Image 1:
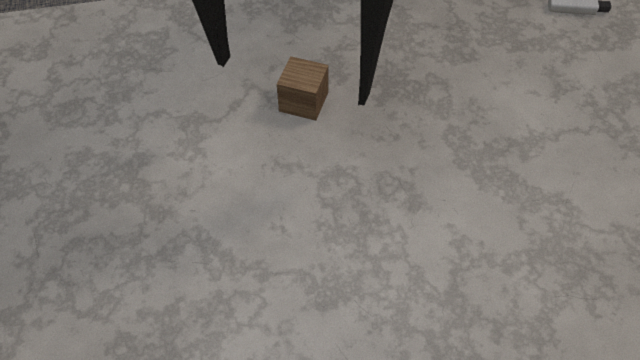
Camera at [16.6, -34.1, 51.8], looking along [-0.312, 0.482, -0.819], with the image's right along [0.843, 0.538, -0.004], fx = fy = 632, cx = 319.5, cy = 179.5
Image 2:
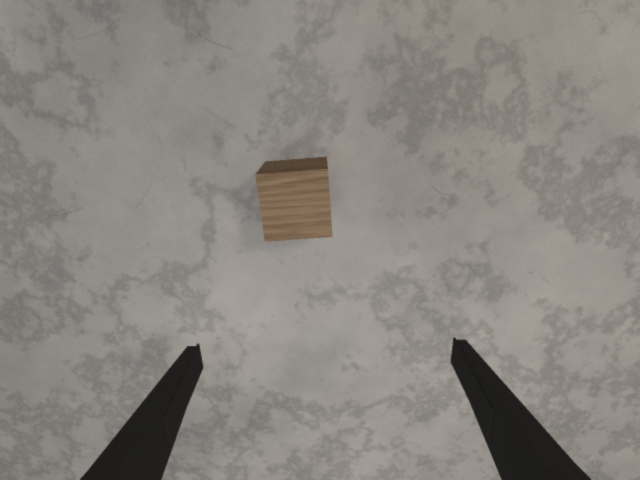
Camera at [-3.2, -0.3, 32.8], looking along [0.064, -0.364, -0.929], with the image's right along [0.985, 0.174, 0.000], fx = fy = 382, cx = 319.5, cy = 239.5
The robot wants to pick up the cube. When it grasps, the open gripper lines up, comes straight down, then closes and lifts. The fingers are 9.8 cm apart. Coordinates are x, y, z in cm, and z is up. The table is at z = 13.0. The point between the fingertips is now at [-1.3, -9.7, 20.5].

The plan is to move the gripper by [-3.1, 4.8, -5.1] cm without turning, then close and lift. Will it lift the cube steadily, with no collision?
Yes
